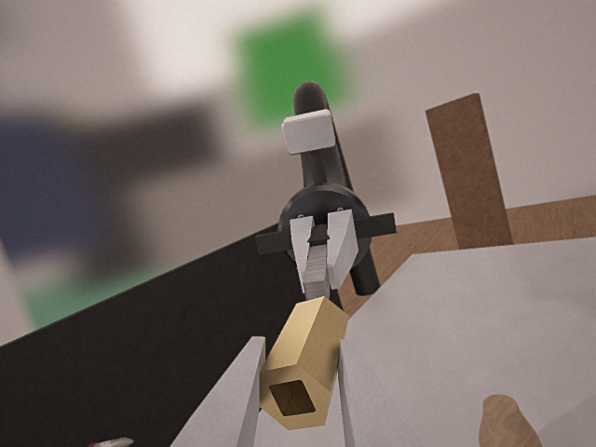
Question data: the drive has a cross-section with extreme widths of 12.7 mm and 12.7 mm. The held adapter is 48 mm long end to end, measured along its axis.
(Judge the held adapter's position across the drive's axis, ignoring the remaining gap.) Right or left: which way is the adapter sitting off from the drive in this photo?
right
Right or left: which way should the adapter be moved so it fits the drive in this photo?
left
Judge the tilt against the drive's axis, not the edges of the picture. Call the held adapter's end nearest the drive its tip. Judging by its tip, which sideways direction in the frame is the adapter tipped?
Right
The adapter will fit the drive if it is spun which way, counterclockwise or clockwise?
clockwise
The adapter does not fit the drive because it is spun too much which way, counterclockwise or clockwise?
counterclockwise
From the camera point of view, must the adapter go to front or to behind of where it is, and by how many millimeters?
To front, 3.6 mm
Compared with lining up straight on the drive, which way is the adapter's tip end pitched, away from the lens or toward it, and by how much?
Toward the lens, 3°
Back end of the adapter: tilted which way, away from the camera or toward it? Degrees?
Away from the camera, 3°
